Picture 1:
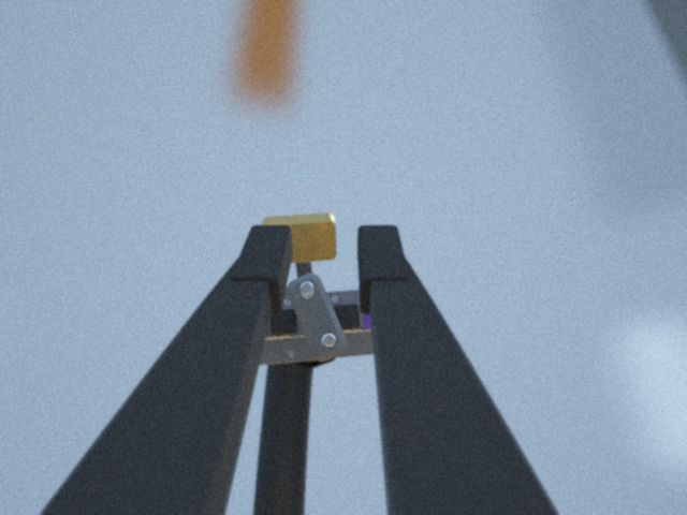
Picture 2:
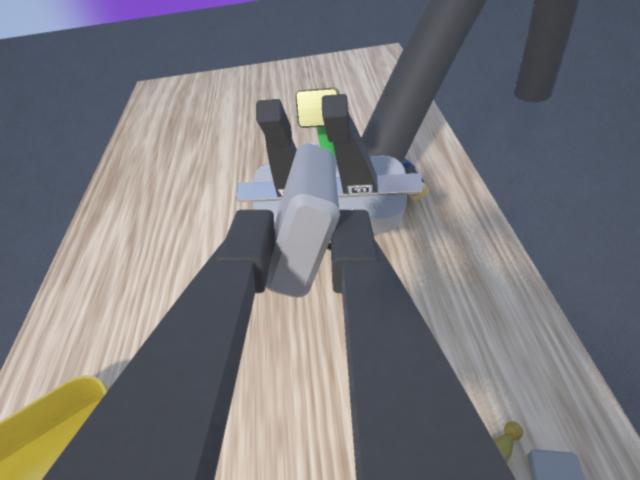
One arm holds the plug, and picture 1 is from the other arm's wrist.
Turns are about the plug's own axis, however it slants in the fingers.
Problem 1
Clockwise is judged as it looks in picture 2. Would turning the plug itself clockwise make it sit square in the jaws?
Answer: No
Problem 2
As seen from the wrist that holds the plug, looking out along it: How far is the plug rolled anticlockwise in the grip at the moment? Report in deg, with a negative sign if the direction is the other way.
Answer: -19
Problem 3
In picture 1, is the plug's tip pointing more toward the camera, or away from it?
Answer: Toward
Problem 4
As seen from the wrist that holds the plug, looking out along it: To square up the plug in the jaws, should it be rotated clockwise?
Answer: No
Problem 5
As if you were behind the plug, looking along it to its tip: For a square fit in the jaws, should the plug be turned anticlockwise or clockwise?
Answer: Anticlockwise
